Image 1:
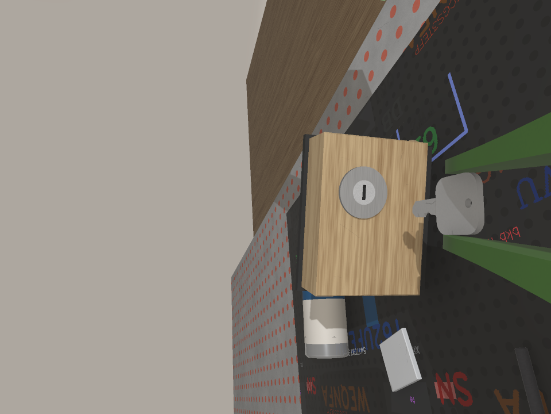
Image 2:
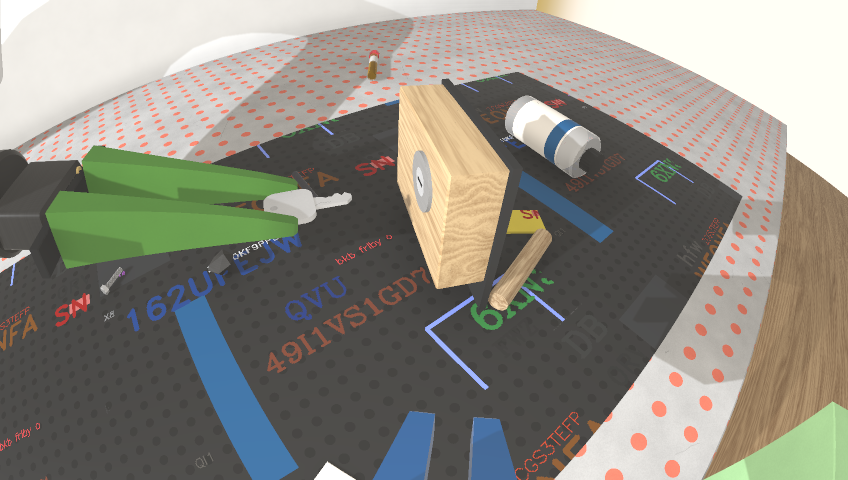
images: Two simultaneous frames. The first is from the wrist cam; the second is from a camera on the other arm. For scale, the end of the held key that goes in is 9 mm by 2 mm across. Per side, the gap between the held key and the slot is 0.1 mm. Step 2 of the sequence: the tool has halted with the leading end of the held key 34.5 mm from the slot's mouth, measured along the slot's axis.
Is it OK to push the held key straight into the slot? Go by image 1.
No. Swing the held key's back end 6 degrees down in the image, pivoting on its tip. Move the held key 9.8 mm up in the image and 10.9 mm towards the camera. Then slide it straight in.
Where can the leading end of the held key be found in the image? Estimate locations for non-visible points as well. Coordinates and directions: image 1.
(414, 210)
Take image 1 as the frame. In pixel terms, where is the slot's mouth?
(364, 192)
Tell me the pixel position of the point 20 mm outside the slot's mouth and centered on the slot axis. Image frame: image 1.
(381, 191)
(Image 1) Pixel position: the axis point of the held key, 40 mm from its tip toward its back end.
(469, 203)
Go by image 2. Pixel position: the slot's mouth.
(419, 181)
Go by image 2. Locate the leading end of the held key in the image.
(351, 196)
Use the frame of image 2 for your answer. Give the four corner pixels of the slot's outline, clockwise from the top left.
(417, 175), (422, 185), (422, 188), (417, 178)
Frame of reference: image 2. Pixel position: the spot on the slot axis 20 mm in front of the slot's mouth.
(381, 186)
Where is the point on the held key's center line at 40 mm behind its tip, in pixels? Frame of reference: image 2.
(276, 210)
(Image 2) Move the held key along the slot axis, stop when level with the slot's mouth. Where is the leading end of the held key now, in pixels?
(414, 189)
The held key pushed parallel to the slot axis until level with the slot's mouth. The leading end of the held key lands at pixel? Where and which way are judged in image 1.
(380, 208)
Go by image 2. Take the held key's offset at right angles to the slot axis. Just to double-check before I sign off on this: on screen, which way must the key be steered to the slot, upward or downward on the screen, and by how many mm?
Upward, 3.5 mm
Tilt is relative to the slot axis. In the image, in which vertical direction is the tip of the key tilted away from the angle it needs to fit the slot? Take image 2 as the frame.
Up
